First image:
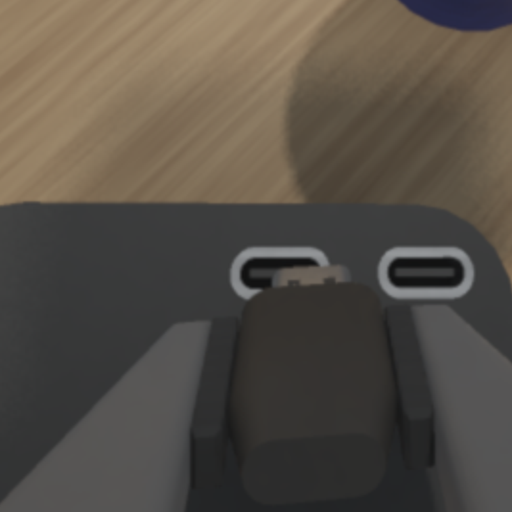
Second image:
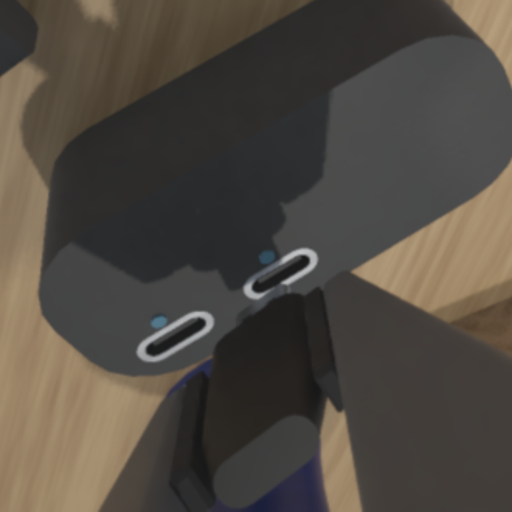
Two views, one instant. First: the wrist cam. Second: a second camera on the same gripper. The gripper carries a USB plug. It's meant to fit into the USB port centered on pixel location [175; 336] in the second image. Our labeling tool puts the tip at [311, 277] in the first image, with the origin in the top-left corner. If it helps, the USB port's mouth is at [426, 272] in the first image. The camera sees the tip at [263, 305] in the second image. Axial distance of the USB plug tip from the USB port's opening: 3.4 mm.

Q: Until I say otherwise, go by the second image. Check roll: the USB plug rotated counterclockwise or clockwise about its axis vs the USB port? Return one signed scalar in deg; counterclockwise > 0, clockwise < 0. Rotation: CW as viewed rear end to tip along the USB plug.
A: +4
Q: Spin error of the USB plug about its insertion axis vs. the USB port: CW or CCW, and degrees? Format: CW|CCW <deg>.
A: CCW 4
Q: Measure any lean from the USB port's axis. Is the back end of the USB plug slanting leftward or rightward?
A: It slants leftward.
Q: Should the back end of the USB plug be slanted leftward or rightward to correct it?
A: It should be slanted rightward.
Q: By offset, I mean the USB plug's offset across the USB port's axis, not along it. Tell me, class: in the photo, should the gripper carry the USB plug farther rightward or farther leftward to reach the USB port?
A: It should carry it farther leftward.
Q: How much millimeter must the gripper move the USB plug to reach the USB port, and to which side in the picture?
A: 12.0 mm to the left
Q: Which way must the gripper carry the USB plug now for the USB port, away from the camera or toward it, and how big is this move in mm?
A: Away from the camera, 5.3 mm.
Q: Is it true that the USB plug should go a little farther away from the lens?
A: Yes
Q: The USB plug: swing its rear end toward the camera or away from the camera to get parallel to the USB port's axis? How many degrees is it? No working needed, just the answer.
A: Away, 26°
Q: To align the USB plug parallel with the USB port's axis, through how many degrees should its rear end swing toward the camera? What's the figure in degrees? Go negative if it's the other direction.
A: -26
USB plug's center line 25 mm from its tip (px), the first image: [314, 441]
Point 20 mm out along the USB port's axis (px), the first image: [465, 267]
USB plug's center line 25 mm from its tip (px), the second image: [266, 438]
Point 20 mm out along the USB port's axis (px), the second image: [192, 500]
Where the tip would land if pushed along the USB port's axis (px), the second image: [258, 284]
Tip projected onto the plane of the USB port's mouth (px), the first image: [309, 277]
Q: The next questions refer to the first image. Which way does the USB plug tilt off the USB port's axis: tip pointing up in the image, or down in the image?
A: Up
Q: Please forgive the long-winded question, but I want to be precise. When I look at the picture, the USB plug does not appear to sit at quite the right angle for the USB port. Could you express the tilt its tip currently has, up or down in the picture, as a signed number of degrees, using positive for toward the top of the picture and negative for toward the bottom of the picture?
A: +27°
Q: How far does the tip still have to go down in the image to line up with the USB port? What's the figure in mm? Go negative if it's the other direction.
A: -0.6
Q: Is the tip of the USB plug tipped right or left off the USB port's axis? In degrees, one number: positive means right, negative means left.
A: +1
